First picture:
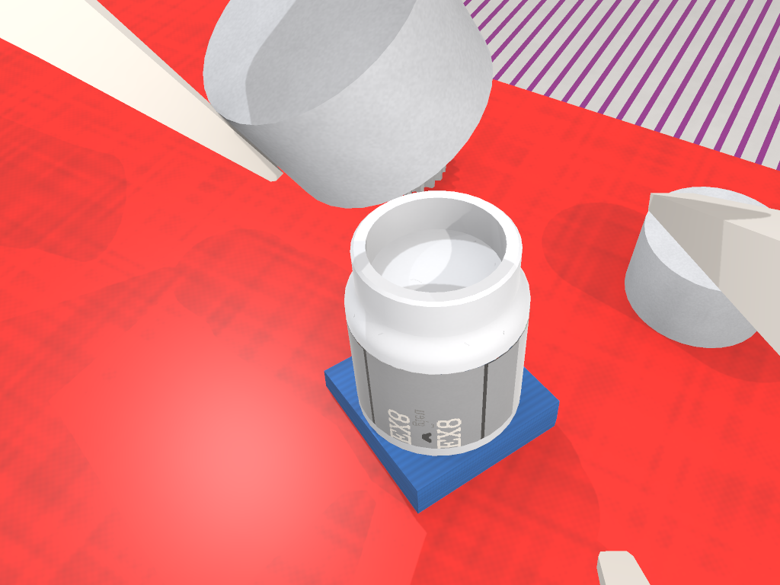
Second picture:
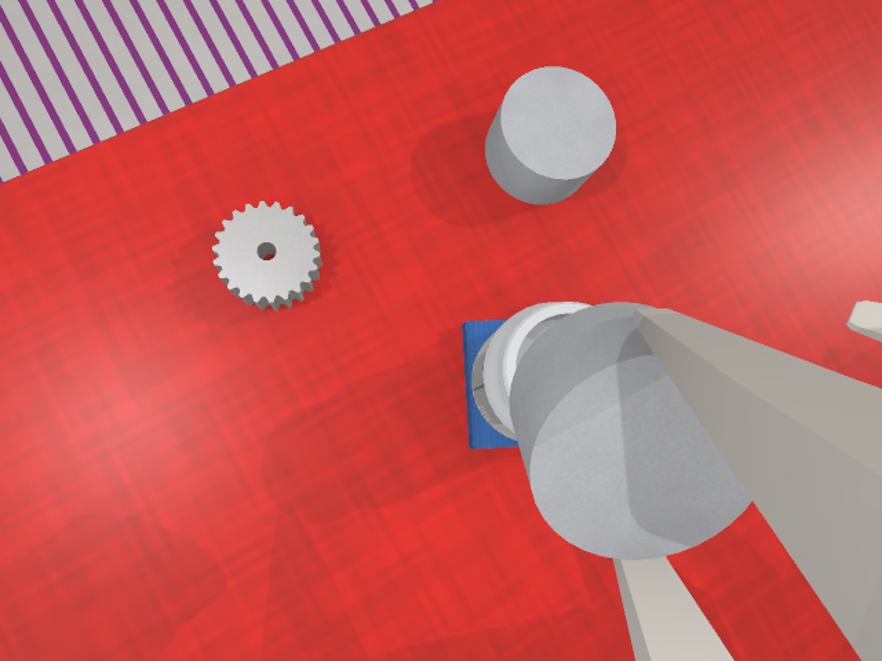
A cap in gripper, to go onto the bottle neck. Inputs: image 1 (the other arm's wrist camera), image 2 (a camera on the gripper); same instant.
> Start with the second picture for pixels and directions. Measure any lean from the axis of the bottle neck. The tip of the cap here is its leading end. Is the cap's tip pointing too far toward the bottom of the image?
No
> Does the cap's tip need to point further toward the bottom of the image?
Yes
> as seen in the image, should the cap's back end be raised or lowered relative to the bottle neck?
it should be raised.
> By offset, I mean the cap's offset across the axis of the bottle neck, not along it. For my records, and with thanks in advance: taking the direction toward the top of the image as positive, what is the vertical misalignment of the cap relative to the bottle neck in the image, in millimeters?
-9 mm
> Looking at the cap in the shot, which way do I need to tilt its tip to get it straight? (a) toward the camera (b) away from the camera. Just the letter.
a
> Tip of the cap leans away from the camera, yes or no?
Yes
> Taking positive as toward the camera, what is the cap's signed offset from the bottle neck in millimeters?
+5 mm
